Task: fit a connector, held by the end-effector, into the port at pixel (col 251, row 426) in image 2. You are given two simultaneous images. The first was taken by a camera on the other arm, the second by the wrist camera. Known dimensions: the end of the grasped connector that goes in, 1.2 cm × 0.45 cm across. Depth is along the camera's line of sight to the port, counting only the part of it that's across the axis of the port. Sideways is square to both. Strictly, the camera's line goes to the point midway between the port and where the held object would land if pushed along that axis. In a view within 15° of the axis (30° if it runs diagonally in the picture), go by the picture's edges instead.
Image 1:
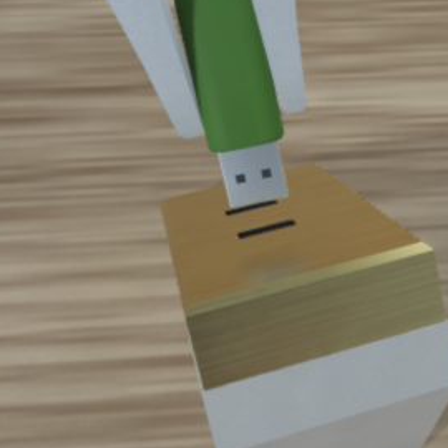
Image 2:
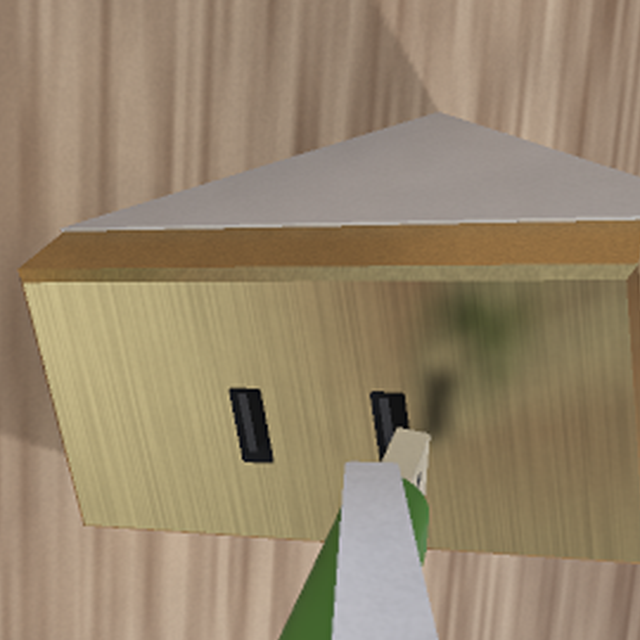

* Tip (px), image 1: (259, 200)
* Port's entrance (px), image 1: (251, 207)
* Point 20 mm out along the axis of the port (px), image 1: (232, 125)
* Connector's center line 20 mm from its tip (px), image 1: (238, 104)
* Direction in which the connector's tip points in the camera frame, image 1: [0.19, 0.94, 0.27]
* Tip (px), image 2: (410, 467)
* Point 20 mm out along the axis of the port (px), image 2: (197, 509)
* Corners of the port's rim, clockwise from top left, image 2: (227, 387), (260, 388), (274, 463), (242, 462)
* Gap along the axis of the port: 7.6 mm
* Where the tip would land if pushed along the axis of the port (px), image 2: (423, 436)
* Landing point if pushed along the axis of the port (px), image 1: (267, 234)

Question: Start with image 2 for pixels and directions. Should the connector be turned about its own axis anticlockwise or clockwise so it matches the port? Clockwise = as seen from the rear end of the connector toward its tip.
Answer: Anticlockwise

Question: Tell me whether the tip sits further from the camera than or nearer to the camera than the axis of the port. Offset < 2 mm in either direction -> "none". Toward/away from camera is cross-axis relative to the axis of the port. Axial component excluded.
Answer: Nearer

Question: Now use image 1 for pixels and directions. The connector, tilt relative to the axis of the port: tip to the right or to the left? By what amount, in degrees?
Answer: 0°
